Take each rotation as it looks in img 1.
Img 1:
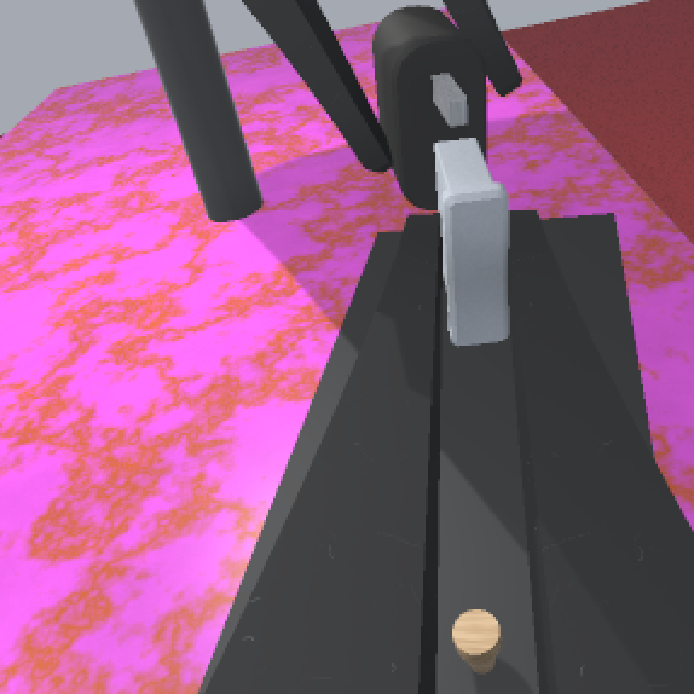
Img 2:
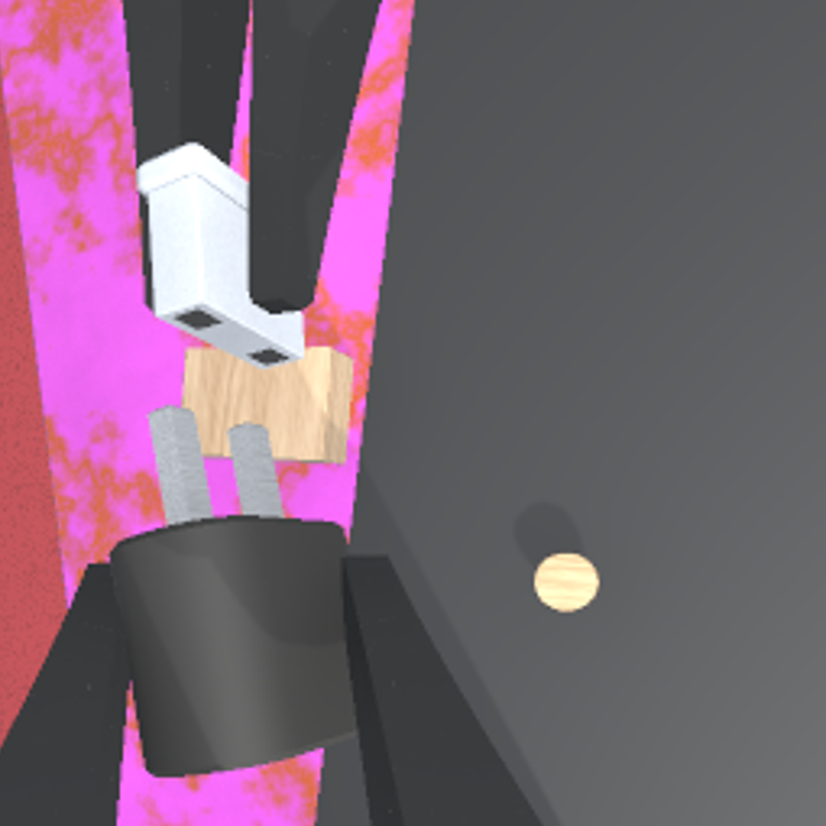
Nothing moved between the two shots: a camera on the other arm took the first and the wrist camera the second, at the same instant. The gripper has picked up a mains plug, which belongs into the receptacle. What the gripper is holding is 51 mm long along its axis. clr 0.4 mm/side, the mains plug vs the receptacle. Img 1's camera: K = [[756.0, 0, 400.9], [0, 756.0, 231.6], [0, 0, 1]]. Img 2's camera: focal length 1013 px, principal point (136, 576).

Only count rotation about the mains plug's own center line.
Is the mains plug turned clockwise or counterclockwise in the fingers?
clockwise
